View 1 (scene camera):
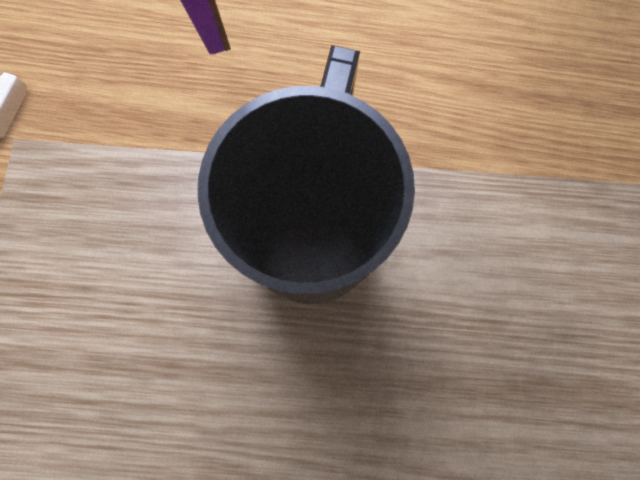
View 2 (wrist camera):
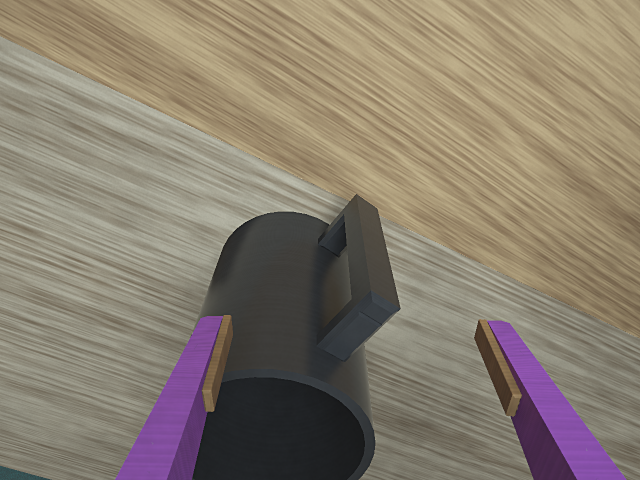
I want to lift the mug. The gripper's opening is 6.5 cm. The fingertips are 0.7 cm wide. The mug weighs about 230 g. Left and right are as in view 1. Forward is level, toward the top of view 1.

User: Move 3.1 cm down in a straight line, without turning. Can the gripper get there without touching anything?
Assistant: Yes
